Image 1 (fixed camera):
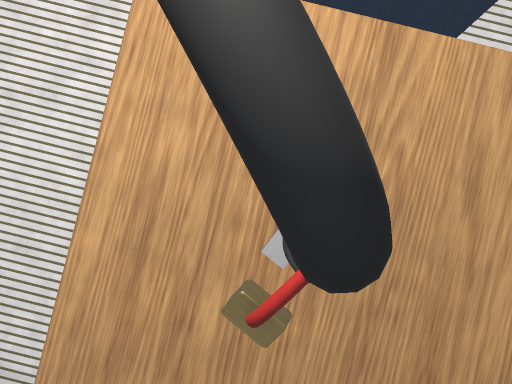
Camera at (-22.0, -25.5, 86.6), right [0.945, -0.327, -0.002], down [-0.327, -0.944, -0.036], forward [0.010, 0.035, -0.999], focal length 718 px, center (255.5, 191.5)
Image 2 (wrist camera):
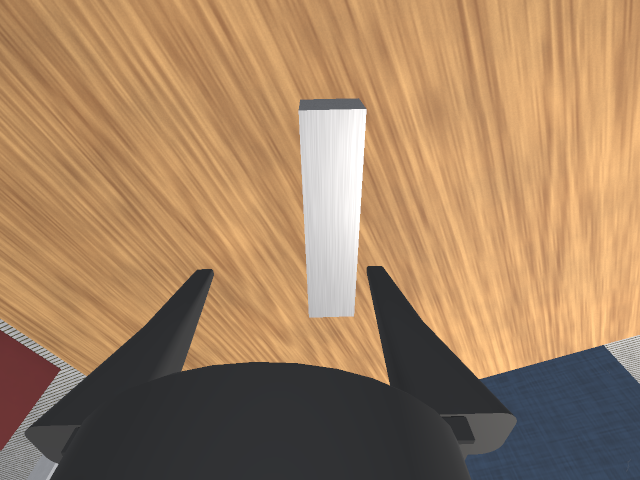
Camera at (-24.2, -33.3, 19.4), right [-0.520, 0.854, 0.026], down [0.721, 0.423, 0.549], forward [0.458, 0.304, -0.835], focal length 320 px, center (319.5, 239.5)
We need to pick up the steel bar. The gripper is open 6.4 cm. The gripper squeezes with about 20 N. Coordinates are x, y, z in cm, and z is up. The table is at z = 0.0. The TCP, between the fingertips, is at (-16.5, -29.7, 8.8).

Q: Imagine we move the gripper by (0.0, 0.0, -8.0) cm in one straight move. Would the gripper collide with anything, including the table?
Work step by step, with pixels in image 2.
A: Path of the gripper's tip: (290, 270) to (297, 190)
Height above the table: 8.8 cm to 0.8 cm
After 5.9 cm, a finger hits the steel bar at (360, 202).
Answer: Yes

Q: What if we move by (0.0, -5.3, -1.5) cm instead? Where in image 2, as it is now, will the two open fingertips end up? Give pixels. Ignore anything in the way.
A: (98, 198) and (256, 196)

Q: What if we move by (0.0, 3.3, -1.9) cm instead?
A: (287, 274) and (414, 271)

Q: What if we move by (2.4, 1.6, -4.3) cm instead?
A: (243, 263) and (353, 261)

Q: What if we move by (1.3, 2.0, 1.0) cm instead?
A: (241, 325) and (389, 321)
